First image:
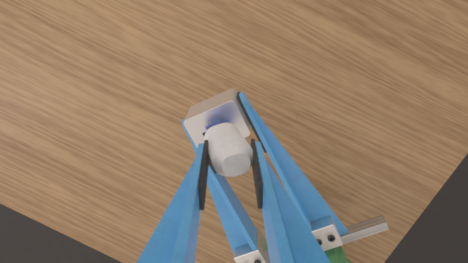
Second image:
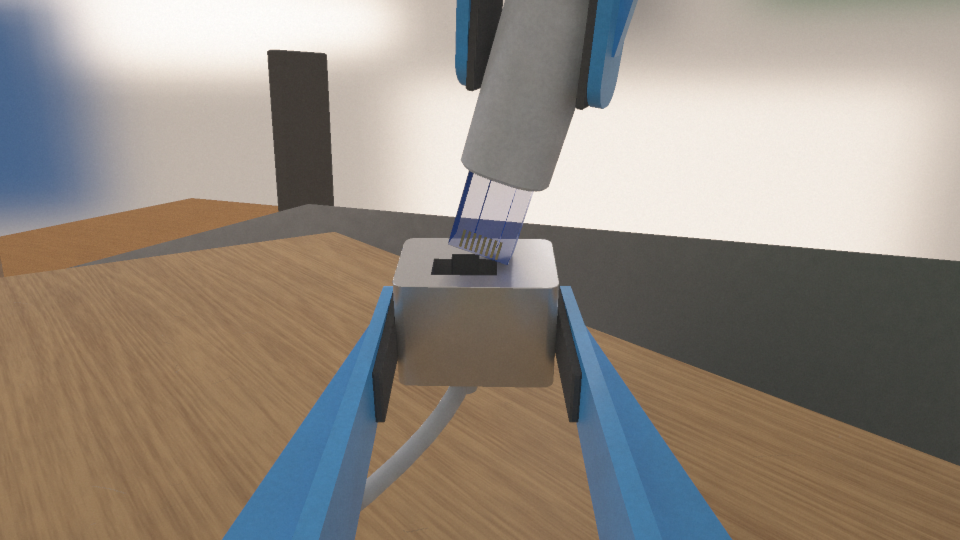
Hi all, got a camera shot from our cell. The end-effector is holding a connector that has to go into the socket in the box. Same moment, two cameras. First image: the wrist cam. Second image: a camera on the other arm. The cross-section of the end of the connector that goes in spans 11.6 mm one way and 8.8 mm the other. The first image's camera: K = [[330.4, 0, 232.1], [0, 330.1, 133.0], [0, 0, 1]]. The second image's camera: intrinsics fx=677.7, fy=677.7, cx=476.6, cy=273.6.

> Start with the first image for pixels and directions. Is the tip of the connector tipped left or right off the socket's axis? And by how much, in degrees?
11.5° left

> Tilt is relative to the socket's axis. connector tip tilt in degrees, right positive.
-11.5

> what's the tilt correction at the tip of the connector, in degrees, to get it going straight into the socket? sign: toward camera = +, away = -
+11.1°

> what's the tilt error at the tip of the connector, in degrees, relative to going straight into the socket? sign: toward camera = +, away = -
-11.1°

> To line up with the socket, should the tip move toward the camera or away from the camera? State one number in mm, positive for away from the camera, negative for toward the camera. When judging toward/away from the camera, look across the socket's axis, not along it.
5

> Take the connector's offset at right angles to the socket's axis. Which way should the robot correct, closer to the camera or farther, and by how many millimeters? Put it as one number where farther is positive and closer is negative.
+5 mm

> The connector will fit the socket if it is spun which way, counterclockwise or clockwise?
counterclockwise

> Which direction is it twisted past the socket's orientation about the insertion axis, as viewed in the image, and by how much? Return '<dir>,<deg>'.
clockwise,11.2

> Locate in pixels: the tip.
(216, 127)

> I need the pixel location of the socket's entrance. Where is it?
(215, 134)

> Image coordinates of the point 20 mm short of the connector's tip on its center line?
(223, 140)

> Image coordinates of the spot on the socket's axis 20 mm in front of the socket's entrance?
(211, 153)

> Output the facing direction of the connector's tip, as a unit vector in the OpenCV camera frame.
[-0.19, -0.29, 0.94]

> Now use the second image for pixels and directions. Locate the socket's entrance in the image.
(464, 266)

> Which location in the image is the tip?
(480, 249)

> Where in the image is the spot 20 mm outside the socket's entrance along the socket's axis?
(463, 160)

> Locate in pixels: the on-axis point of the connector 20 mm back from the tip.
(512, 148)

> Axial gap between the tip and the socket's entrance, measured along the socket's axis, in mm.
2 mm

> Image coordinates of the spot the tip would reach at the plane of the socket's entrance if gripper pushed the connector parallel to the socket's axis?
(480, 258)

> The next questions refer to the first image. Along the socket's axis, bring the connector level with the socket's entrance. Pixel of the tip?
(217, 126)
